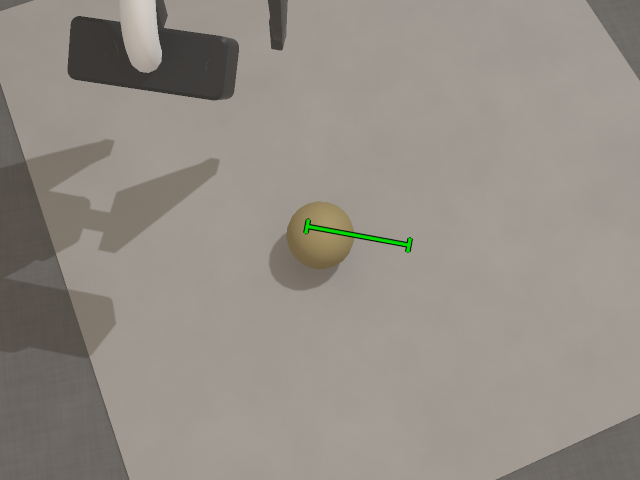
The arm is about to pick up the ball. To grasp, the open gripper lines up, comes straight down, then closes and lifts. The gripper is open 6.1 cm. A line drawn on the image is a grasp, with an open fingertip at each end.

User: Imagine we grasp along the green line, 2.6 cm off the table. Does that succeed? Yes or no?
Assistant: No
